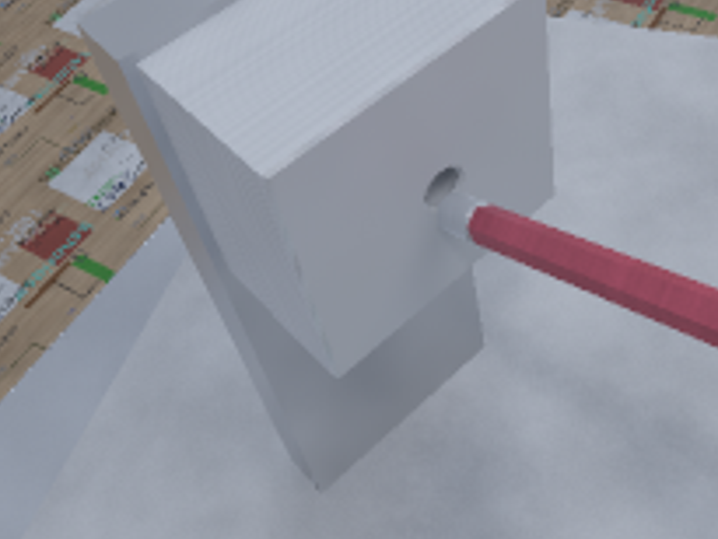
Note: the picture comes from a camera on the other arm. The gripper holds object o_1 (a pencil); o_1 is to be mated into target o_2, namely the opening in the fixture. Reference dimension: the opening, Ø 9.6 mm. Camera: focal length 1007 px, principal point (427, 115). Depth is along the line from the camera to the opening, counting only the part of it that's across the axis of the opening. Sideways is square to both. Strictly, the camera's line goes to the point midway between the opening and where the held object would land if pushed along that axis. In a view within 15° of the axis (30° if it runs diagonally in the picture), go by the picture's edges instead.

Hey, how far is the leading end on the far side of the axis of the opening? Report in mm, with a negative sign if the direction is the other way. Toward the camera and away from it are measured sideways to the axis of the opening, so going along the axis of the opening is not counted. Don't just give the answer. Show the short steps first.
Leading end at (450, 210), opening at (444, 189)
Gap along the axis ≈ 1.4 mm
Pushed straight in, it lands at (446, 207)
Its miss has a component of 12.6 px to the far side
Scale that way ≈ 2.47 px/mm
Offset = 12.6 / 2.47 = 5.1 mm
Answer: 5.1
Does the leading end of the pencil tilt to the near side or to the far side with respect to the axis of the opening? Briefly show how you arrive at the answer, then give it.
If it were straight, the pencil would be seen about 60° from end-on
It's seen about 40° from end-on
Its back end leans 60 - 40 = 20° to the near side, so its leading end points to the far side
Answer: Far side
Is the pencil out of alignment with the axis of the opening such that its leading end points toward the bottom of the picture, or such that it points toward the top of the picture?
Down
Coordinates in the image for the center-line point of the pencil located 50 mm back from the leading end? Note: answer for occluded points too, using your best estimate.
(626, 281)
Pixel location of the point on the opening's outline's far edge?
(453, 196)
